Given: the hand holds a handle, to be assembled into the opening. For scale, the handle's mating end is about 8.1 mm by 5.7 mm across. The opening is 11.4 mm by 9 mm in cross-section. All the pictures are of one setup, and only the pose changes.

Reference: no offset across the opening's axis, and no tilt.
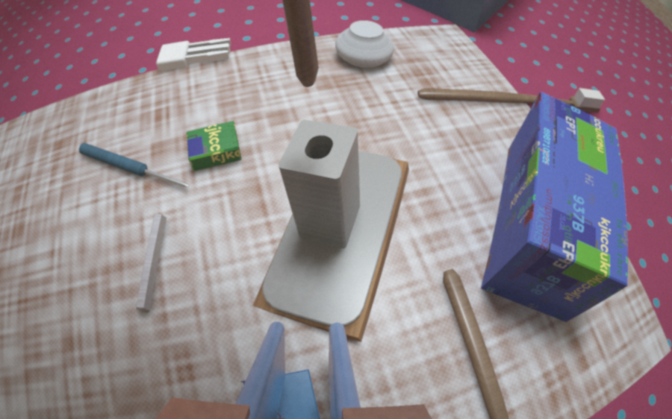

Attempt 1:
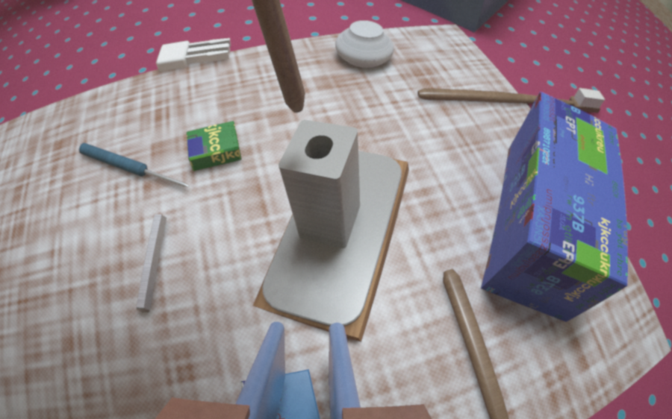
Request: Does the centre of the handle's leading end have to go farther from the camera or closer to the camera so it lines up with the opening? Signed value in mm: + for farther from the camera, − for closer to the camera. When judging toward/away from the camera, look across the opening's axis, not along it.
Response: 1.1

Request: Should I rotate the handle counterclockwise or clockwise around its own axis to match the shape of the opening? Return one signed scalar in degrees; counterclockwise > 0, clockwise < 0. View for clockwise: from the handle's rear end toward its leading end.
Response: -10
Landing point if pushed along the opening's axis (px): [306, 151]

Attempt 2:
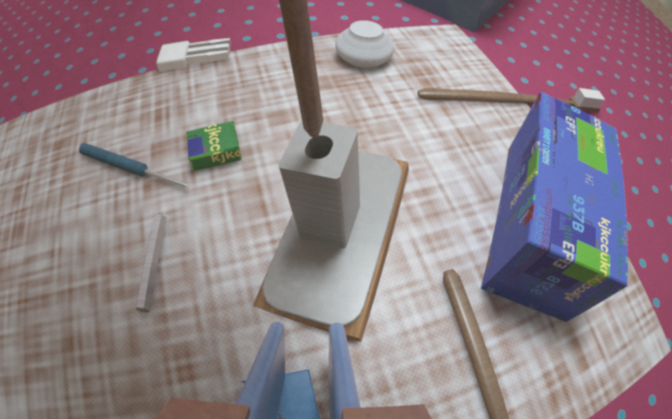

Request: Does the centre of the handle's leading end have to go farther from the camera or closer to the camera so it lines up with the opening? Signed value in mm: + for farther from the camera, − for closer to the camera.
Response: 1.5

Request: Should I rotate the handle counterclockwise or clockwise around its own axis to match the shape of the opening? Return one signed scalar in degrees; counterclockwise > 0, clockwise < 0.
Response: 0
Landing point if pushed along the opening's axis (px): [317, 150]

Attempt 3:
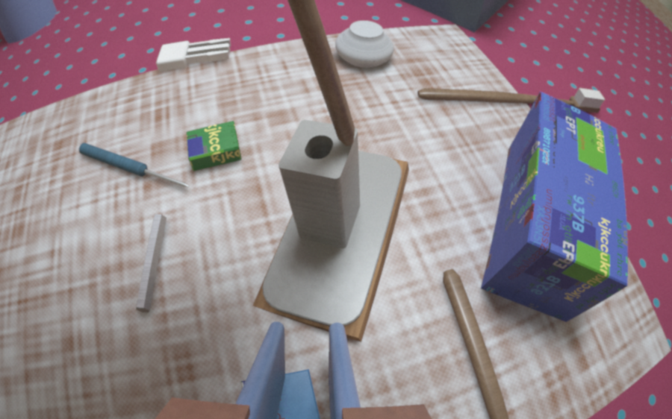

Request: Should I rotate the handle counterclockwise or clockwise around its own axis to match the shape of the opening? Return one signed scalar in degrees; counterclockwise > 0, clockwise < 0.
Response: -9
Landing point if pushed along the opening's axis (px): [349, 144]

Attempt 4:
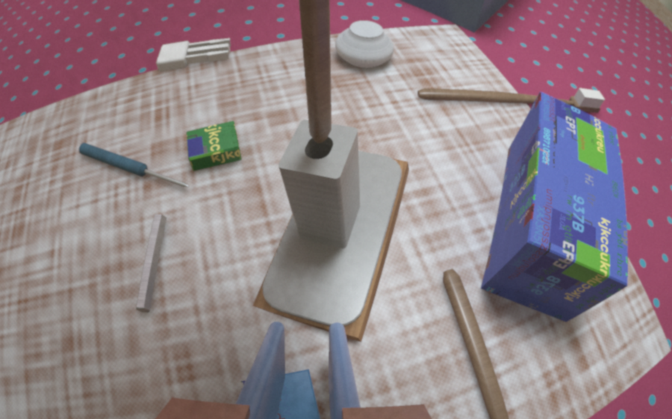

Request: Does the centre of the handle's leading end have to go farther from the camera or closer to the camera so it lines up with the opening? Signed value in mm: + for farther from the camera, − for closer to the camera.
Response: -2.8

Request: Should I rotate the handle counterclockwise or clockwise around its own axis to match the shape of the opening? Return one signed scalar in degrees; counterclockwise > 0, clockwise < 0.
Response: 28
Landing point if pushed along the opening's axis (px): [321, 140]

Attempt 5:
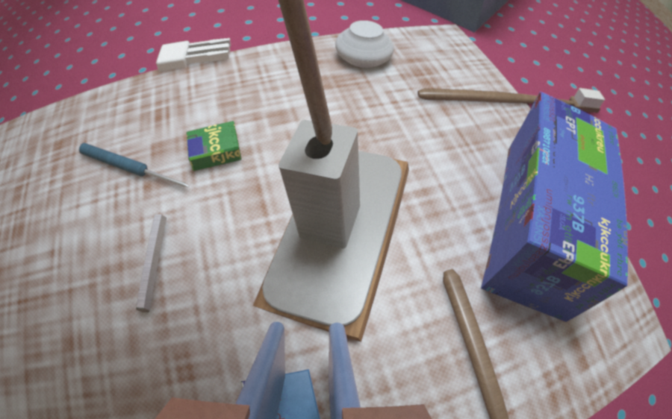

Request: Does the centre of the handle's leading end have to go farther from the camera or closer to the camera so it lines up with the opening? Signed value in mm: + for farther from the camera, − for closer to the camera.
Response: -2.8

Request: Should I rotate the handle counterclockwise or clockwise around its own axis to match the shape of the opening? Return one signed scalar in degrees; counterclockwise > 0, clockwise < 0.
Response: -17
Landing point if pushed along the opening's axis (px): [326, 139]
